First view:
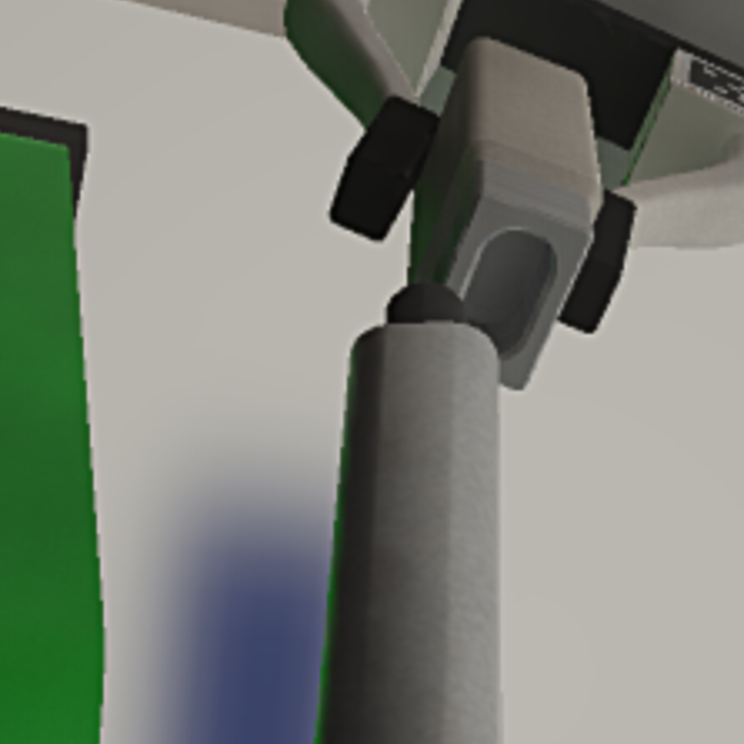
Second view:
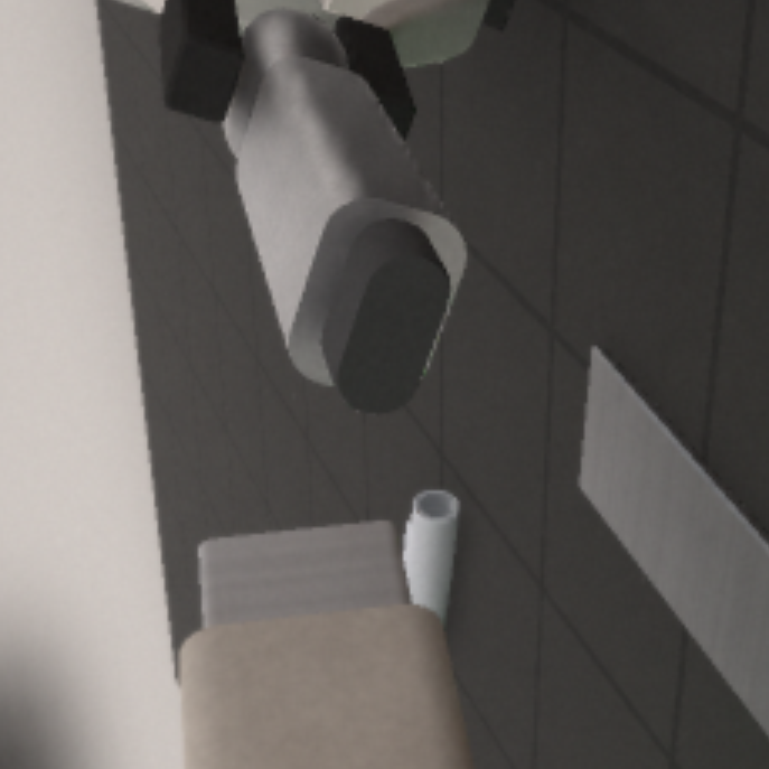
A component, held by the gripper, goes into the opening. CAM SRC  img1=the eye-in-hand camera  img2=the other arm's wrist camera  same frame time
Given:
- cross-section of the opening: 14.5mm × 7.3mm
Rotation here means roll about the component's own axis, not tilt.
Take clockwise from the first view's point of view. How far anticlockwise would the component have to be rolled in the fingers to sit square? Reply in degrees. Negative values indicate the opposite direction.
0

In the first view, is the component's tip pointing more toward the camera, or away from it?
Away
